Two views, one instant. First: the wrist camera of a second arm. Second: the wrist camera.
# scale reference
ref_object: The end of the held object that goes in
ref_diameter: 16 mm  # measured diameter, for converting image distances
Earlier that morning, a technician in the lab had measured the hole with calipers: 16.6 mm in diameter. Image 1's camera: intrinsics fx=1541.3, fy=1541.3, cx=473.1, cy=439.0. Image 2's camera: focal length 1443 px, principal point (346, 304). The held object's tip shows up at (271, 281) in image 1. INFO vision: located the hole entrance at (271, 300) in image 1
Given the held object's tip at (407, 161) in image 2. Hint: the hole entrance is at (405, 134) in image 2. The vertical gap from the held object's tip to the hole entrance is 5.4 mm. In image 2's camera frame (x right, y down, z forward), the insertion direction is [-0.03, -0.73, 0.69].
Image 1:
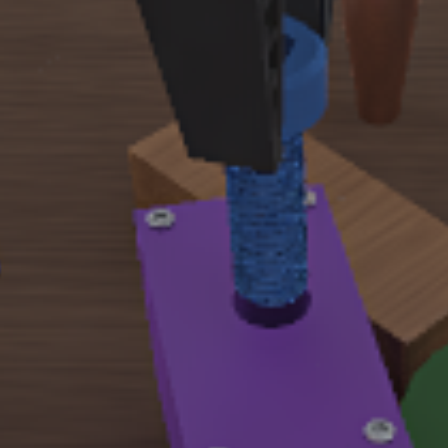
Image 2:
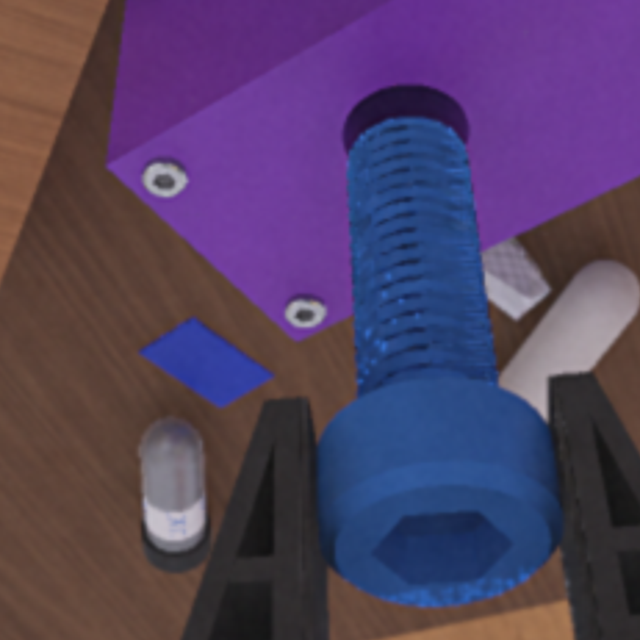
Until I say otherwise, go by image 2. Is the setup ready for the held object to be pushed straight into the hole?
Yes. It's lined up and straight, so guide it straight in.

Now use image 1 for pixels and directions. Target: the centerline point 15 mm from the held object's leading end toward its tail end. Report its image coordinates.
(268, 227)

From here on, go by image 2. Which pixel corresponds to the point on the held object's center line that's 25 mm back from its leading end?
(420, 304)

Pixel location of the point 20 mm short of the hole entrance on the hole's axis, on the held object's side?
(415, 242)

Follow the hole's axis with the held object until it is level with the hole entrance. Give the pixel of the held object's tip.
(404, 134)

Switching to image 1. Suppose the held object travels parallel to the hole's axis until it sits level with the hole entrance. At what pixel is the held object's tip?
(272, 300)

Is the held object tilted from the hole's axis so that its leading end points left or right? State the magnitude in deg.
0.1° right
